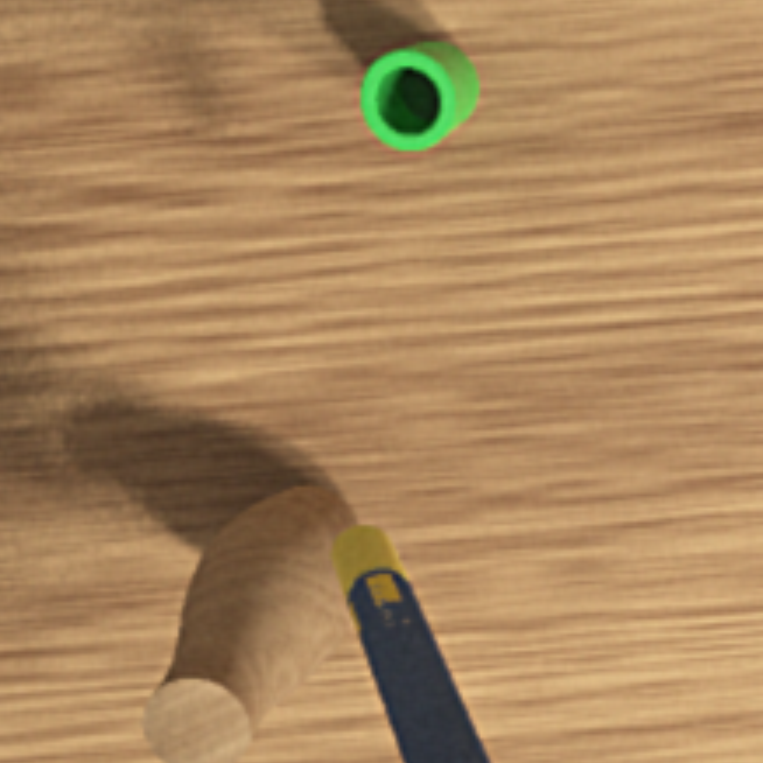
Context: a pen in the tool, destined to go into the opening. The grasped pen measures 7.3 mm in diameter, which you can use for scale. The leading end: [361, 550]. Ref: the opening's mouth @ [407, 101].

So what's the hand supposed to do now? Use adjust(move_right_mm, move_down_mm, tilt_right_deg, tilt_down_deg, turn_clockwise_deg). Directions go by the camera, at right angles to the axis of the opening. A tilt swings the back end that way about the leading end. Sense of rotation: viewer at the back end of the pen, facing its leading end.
adjust(-3.6, -44.2, -17, -4, 0)
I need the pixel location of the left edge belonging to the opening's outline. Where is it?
[374, 101]
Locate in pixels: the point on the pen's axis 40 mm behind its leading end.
[424, 706]
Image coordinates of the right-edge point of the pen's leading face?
[384, 547]
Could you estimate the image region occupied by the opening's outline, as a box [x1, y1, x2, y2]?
[374, 66, 440, 135]
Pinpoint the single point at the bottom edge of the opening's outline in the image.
[409, 135]
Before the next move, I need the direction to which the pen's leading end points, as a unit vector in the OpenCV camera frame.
[-0.32, -0.43, 0.85]
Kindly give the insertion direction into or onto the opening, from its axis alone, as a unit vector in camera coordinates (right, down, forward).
[-0.02, -0.38, 0.92]
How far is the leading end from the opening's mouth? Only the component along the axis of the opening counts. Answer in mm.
Unclear when looking along the axis: probably 85 to 113 mm. A look from the side would help.
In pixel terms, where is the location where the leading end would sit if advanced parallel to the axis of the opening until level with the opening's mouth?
[445, 376]
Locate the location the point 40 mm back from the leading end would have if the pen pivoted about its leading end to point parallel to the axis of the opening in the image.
[294, 688]
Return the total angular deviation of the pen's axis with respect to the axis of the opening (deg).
18°
